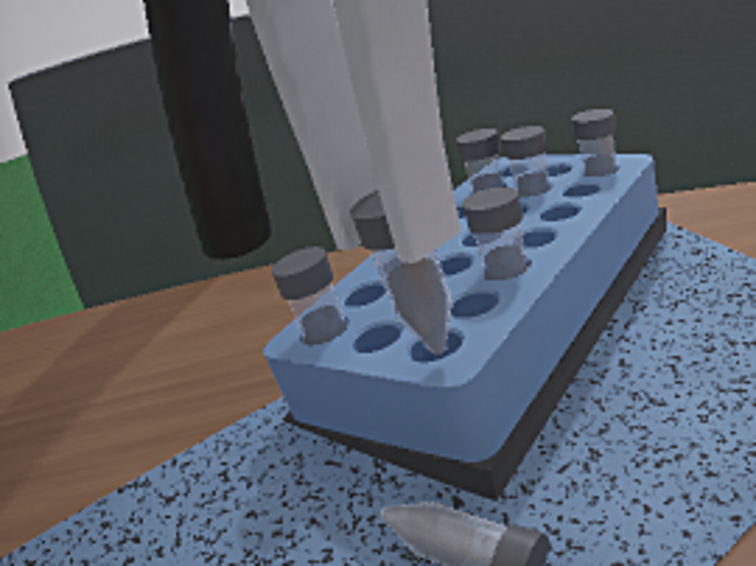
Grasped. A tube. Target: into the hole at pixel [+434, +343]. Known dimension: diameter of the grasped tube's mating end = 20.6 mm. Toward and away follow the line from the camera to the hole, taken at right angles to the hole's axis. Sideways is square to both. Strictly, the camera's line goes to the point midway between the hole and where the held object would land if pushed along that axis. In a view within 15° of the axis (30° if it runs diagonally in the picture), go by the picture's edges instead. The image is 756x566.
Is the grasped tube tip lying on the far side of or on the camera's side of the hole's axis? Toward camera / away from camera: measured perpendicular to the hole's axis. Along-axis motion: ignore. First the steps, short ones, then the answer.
Tip at [439, 350], hole at [434, 343]
Gap along the axis ≈ 5.7 mm
Pushed straight in, it lands at [443, 362]
Its miss has a component of 20.8 px towards the camera
Scale that way ≈ 1.38 px/mm
Offset = 20.8 / 1.38 = 15.1 mm
So: Camera's side
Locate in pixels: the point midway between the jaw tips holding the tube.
[396, 239]
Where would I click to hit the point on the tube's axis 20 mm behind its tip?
[423, 306]
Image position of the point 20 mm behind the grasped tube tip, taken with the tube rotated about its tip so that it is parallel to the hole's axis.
[424, 304]
